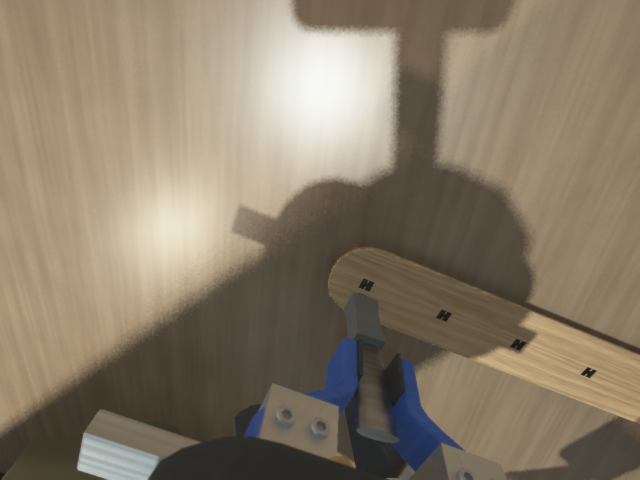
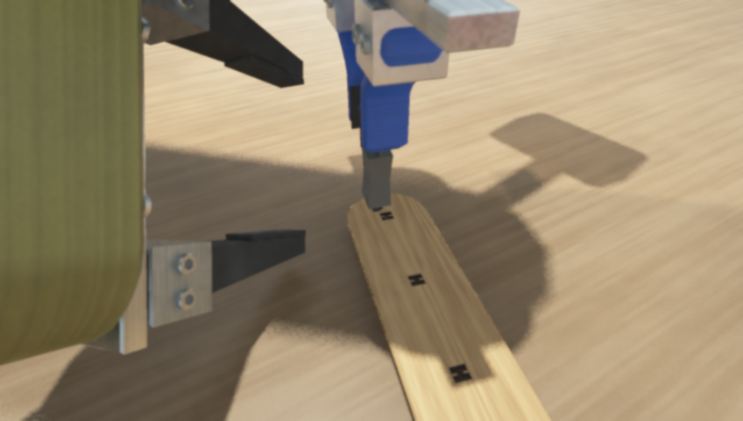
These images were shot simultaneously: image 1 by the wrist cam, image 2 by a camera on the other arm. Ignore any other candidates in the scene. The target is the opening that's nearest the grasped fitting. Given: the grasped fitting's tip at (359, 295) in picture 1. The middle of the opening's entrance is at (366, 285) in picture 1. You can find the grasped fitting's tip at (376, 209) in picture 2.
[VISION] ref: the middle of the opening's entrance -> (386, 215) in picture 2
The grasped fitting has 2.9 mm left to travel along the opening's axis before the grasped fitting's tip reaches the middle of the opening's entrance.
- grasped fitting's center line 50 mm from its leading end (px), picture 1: (373, 401)
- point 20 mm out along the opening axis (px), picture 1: (368, 316)
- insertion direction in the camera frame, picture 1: [0.07, -0.45, 0.89]
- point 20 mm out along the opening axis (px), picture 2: (387, 172)
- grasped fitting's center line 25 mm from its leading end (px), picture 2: (376, 156)
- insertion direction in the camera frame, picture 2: [0.01, 0.79, 0.62]
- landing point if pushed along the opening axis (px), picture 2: (376, 215)
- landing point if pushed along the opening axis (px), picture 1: (359, 291)

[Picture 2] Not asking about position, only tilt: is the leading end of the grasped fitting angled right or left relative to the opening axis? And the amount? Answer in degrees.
left, 1°

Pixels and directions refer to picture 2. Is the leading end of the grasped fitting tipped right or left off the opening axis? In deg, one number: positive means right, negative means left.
-1

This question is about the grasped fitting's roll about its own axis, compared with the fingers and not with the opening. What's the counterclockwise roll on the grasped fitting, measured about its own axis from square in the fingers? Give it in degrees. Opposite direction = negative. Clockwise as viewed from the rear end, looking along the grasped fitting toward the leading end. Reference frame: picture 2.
0

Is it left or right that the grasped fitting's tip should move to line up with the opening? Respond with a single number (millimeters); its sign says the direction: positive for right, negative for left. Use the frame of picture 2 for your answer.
4.1

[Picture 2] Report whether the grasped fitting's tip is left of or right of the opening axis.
left

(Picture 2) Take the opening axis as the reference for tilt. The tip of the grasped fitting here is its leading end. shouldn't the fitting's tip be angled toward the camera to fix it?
yes

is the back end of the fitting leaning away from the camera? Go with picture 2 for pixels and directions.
no

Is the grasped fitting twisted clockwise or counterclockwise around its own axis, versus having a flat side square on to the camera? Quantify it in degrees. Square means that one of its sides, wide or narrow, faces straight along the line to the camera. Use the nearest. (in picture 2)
Can't tell exactly from this view: probably between 9° counterclockwise and 45° counterclockwise. A closer look or another angle would help.

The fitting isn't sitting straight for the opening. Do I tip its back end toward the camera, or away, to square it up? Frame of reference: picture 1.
Toward

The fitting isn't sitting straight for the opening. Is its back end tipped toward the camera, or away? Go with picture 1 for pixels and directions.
Away
